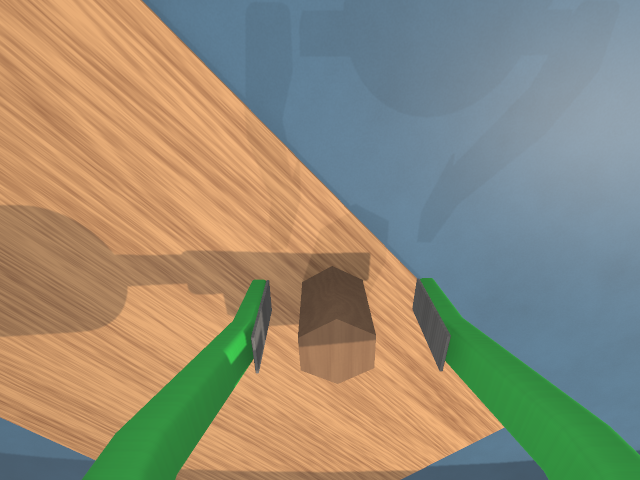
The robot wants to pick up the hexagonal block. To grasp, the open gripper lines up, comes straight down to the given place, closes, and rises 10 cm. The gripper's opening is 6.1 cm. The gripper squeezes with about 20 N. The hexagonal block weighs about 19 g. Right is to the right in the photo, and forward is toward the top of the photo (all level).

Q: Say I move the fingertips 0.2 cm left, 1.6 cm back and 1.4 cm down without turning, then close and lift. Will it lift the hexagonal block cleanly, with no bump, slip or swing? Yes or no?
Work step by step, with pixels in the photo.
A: Open fingertips: [272, 305] and [397, 304]
Their height above the table: 1.0 cm
Way in: clear.
The fingers overlap it by 3.0 cm from their tips.
Width at the pads: 3.0 cm
Once gripped, the pads press on it head-on.
Weight: about 19 g
Center of mass: [334, 320], 0.1 cm horizontally from the middle of where it's gripped
The pads can hold that.
Answer: Yes

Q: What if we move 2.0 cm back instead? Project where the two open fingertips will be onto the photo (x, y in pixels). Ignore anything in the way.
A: [273, 332] and [408, 331]
